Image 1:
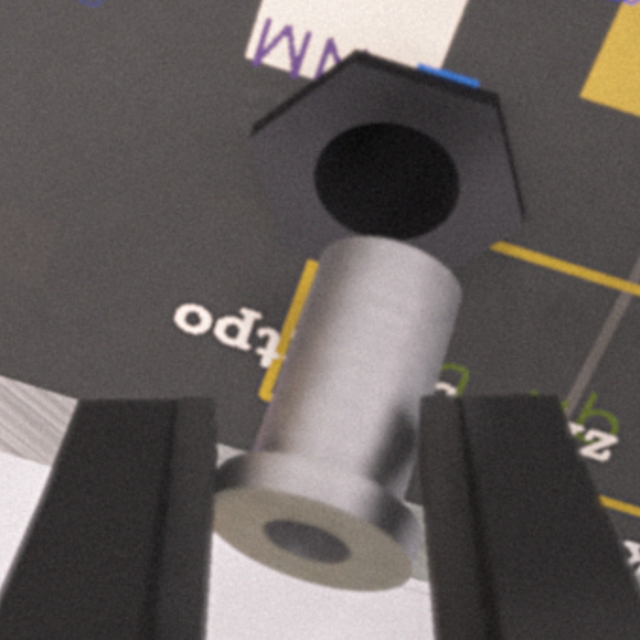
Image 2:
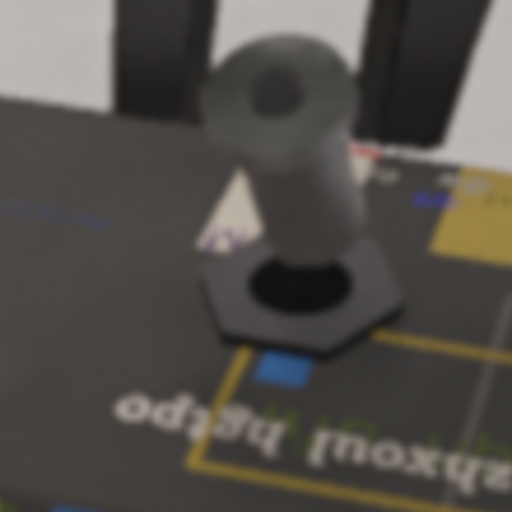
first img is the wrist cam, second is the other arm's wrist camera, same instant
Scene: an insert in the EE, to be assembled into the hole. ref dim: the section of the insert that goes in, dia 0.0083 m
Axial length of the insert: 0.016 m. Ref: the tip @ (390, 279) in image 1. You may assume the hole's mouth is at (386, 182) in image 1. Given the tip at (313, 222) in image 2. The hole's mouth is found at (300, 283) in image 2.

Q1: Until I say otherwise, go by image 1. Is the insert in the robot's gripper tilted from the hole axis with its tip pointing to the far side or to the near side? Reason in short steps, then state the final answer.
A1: If it were straight, the insert would be seen about 40° from end-on
It's seen about 60° from end-on
Its back end leans 60 - 40 = 20° to the far side, so its tip points to the near side
Final answer: Near side
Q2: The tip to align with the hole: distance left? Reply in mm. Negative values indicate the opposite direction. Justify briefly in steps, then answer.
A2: Tip at (390, 279), hole at (386, 182)
Gap along the axis ≈ 7.2 mm
Pushed straight in, it lands at (403, 203)
Its miss has a component of 20.2 px right
Scale that way ≈ 16.8 px/mm
Offset = 20.2 / 16.8 = 1.2 mm
Final answer: 1.2
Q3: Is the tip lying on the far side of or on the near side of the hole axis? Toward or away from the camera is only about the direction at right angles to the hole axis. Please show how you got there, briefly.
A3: Image 1: tip at (390, 279), hole at (386, 182)
Image 2: tip at (313, 222), hole at (300, 283)
Let g be the gap along the axis, d the offset away from image 1's camera, and s the offset to the right in image 1
s ≈ 1.2 mm
In image 1 it looks 5.3 mm out along the axis: 0.6 g + 0.8 d - 0.01 s = 5.3
In image 2 it looks 4.8 mm out along the axis: 0.79 g - 0.61 d - 0.07 s = 4.8
Solving: g = 7.2 mm, d = 1.3 mm
Final answer: Far side
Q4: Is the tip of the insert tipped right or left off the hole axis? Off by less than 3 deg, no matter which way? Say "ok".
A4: Right
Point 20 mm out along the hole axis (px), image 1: (342, 418)
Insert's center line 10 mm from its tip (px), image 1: (340, 435)
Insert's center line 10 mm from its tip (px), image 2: (291, 145)
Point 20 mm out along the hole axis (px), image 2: (298, 70)
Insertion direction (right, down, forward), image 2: [-0.01, 0.82, 0.58]
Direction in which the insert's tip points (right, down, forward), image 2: [0.13, 0.57, 0.81]
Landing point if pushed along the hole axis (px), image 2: (313, 294)
